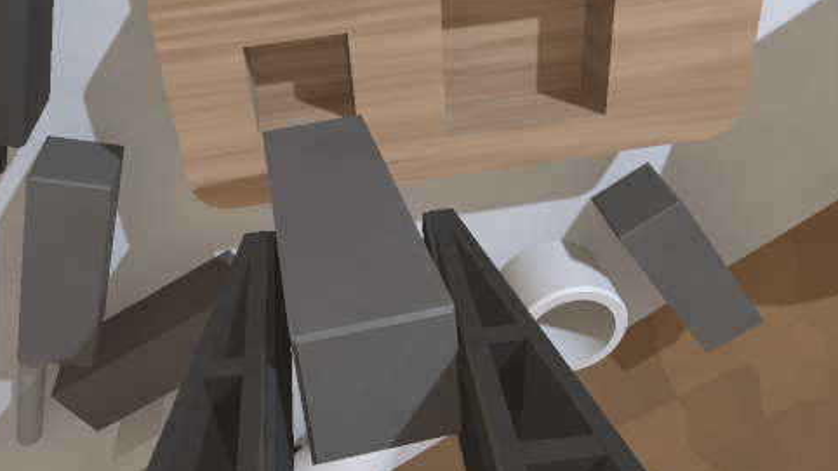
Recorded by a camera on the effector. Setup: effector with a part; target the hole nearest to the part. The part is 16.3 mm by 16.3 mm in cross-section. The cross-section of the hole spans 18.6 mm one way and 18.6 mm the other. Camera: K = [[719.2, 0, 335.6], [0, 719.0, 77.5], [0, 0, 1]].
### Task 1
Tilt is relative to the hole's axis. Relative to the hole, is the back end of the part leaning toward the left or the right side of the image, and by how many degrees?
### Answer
Toward the right side, 4 degrees
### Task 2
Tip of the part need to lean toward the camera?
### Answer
Yes
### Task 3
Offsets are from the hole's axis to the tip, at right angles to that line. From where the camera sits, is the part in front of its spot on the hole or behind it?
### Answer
behind
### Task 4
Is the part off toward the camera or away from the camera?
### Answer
away from the camera
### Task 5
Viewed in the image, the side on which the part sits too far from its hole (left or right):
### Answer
Right
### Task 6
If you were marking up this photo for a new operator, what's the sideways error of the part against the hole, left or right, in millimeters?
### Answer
Right, 1.0 mm
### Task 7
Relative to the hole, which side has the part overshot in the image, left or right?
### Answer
Right
